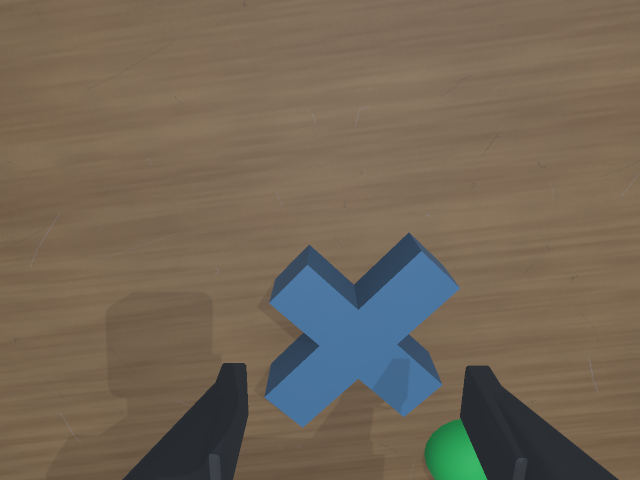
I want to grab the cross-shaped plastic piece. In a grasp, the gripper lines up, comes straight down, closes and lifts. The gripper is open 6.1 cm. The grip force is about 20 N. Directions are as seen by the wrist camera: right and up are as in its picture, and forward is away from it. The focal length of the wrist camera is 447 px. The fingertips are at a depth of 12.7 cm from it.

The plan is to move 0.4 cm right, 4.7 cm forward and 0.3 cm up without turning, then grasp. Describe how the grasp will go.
It's held firmly, and lifts cleanly.

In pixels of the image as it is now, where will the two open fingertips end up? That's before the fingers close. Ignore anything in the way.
(278, 342) and (435, 344)

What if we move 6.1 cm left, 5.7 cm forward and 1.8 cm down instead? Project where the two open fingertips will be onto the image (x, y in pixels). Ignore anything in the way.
(121, 387) and (269, 388)

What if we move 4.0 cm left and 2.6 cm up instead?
(107, 296) and (321, 298)

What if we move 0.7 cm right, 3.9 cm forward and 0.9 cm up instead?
(282, 329) and (446, 331)
